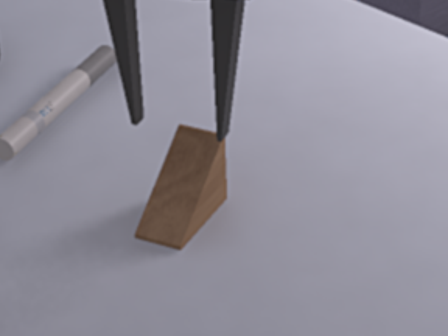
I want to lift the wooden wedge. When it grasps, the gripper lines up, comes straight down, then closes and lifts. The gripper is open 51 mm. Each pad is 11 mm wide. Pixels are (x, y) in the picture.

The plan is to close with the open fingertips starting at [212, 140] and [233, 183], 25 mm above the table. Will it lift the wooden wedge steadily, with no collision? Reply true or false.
false
